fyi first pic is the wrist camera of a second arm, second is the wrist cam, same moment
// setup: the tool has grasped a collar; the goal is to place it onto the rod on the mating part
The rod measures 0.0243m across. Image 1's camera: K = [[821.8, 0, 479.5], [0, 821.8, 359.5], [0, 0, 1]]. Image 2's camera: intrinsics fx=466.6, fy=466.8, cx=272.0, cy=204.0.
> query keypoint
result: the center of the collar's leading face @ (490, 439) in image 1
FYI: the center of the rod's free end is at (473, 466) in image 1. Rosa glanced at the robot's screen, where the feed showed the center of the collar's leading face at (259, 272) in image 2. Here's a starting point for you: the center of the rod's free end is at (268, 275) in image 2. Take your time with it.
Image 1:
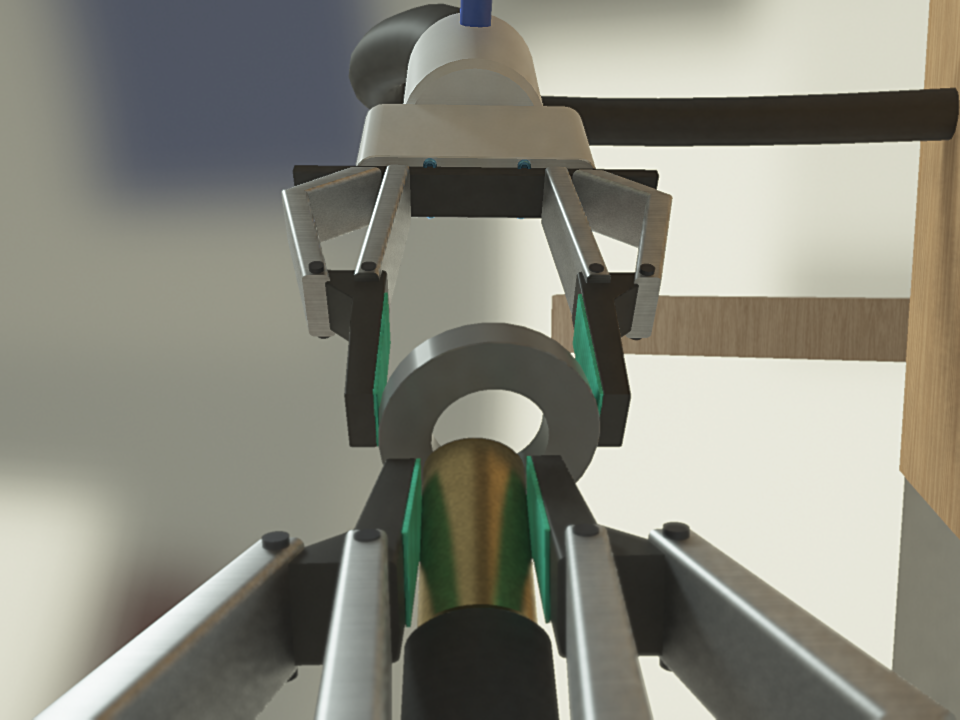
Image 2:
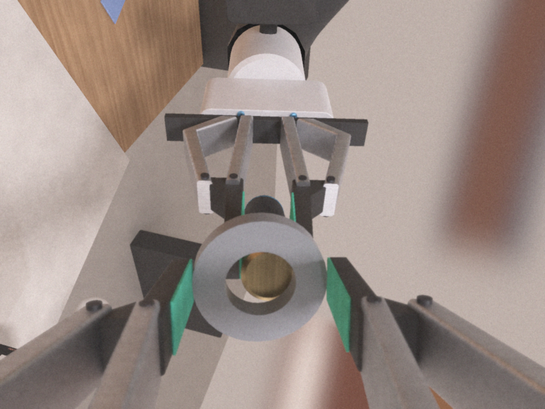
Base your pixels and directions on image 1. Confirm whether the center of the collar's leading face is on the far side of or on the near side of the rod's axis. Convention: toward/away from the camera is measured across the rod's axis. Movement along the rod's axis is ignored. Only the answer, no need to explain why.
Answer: Near side

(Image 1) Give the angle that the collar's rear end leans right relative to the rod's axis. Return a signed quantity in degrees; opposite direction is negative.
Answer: -4.3

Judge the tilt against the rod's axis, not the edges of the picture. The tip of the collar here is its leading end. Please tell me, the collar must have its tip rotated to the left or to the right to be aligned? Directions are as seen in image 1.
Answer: To the left.

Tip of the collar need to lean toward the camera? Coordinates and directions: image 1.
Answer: No
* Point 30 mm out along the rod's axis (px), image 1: (471, 383)
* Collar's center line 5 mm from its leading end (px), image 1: (488, 427)
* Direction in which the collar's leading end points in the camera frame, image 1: [0.09, 0.50, -0.86]
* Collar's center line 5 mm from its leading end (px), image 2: (259, 278)
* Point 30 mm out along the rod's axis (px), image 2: (270, 301)
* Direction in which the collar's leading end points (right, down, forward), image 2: [-0.10, -0.34, 0.94]
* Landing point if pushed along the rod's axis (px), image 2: (258, 268)
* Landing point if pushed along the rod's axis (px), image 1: (491, 457)

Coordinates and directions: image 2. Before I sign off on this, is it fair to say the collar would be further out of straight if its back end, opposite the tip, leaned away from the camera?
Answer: Yes

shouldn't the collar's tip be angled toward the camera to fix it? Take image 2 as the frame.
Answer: no
